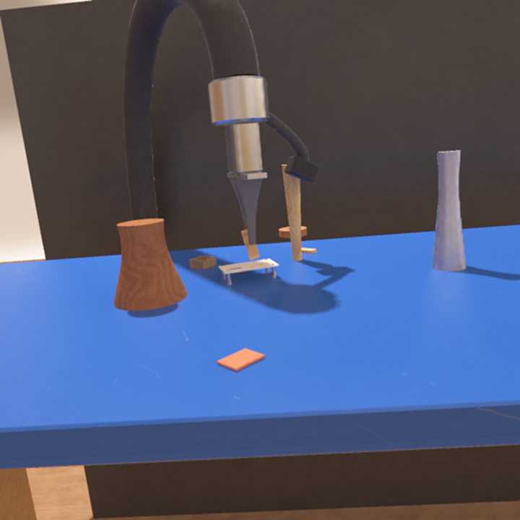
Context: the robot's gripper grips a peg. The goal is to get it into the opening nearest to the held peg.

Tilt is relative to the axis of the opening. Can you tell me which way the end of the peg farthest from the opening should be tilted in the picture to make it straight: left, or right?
Right
